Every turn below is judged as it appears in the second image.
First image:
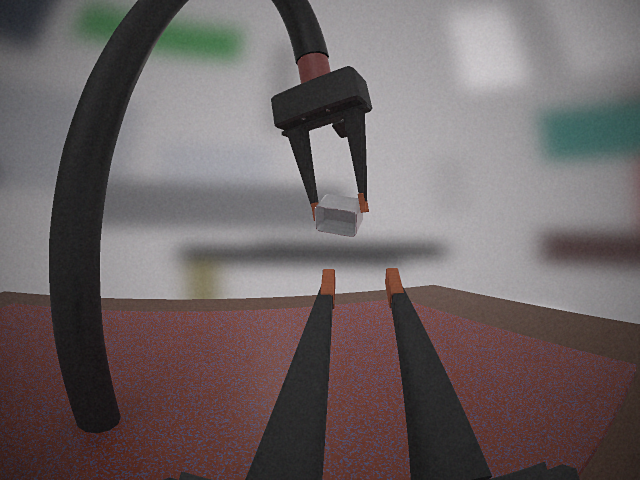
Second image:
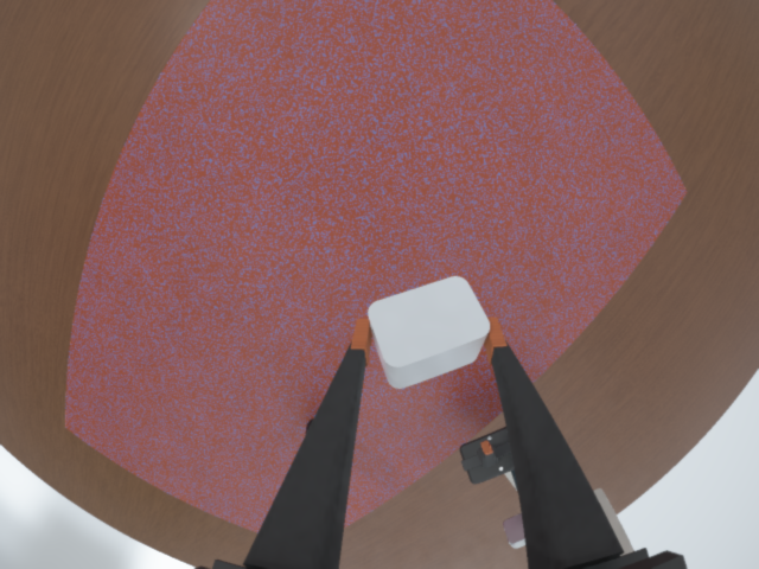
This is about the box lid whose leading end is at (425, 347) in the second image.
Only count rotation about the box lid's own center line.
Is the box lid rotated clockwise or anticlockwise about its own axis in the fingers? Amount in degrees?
20° anticlockwise
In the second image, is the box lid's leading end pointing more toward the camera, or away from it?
away
